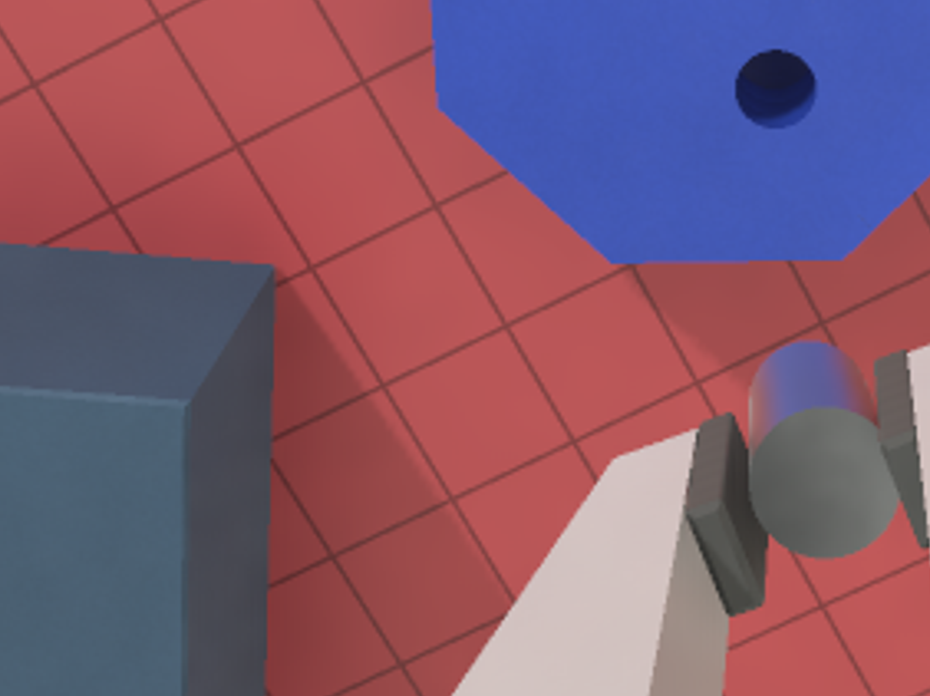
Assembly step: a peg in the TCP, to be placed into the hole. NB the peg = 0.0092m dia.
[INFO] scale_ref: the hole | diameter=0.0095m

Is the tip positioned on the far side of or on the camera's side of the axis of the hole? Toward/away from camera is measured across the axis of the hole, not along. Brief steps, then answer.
Tip at (809,400), hole at (775,89)
Gap along the axis ≈ 89.8 mm
Pushed straight in, it lands at (790,94)
Its miss has a component of 6.1 px away from the camera
Scale that way ≈ 8.31 px/mm
Offset = 6.1 / 8.31 = 0.7 mm
Answer: far side
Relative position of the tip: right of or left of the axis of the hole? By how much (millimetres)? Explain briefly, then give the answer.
Tip at (809,400), hole at (775,89)
Gap along the axis ≈ 89.8 mm
Pushed straight in, it lands at (790,94)
Its miss has a component of 14.6 px right
Scale that way ≈ 8.6 px/mm
Offset = 14.6 / 8.6 = 1.7 mm
Answer: right, 1.7 mm
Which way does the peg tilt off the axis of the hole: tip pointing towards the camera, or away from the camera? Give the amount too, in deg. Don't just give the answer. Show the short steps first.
Tip at (809,400)
30 mm back along its center line: (821,465)
If it were straight, that would be at (820,587)
The difference has a component of 113.5 px towards the camera
At about 14.31 px/mm, that's 113.5 / 14.31 = 7.9 mm
Its tail end leans asin(7.9 / 30) = 15° that way, so its tip points away from the camera
Answer: away, 15°
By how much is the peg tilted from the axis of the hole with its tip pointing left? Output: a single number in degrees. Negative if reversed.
1
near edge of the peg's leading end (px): (806,341)
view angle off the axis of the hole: 15°
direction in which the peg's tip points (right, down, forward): [-0.02, -0.03, 1.00]
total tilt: 15°
